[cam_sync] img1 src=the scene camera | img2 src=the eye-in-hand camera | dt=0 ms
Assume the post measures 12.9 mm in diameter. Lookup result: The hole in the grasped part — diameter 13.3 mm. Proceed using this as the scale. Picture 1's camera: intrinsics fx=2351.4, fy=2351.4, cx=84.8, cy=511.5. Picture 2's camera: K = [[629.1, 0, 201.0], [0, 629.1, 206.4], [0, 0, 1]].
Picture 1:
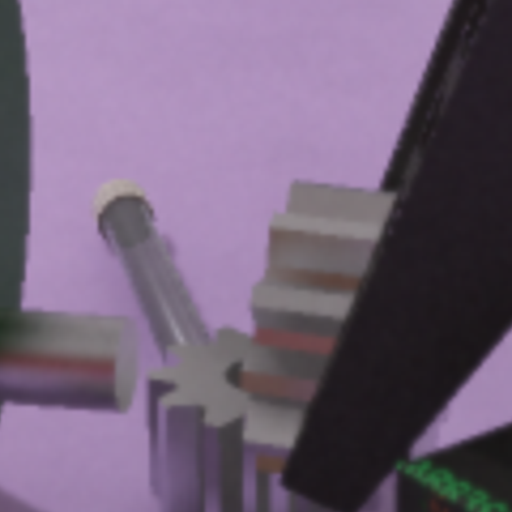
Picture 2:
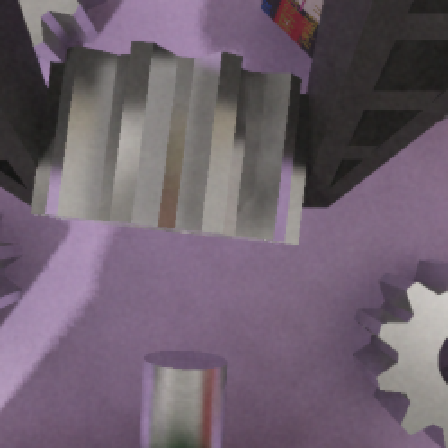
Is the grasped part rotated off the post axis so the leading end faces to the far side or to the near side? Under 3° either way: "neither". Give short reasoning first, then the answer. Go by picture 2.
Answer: If it were straight, the grasped part would be seen about 89° from end-on
It's seen about 91° from end-on
Its back end leans 91 - 89 = 2° to the far side, so its leading end points to the near side
Final answer: neither
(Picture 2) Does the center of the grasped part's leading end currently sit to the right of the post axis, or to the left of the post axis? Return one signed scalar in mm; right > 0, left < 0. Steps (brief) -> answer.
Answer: Leading end at [165, 230], post at [185, 359]
Gap along the axis ≈ 19.8 mm
Pushed straight on, it lands at [158, 366]
Its miss has a component of 27.1 px left
Scale that way ≈ 6.71 px/mm
Offset = 27.1 / 6.71 = 4.0 mm
Final answer: -4.0
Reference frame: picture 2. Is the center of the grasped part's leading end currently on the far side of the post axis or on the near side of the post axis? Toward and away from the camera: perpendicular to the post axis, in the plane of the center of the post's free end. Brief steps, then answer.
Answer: Picture 2: leading end at [165, 230], post at [185, 359]
Picture 1: leading end at [279, 326], post at [127, 365]
Let g be the gap along the axis, d the offset away from picture 2's camera, and s the offset to the right in picture 2
s ≈ -4.0 mm
In picture 2 it looks 18.1 mm out along the axis: 0.98 g + 0.22 d = 18.1
In picture 1 it looks -6.7 mm across the axis (down is positive): 0.87 d + 0.5 s = -6.7
Solving: g = 19.7 mm, d = -5.4 mm
Final answer: Near side
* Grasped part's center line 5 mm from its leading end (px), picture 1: [316, 331]
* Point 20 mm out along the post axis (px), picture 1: [275, 377]
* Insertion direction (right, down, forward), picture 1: [-0.96, -0.09, 0.25]
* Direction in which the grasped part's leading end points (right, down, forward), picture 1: [-0.95, -0.16, 0.28]
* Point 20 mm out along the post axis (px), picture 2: [192, 229]
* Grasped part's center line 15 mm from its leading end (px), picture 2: [177, 128]
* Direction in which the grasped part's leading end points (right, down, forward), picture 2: [-0.11, 0.99, -0.06]
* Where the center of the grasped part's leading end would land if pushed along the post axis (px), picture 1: [133, 315]
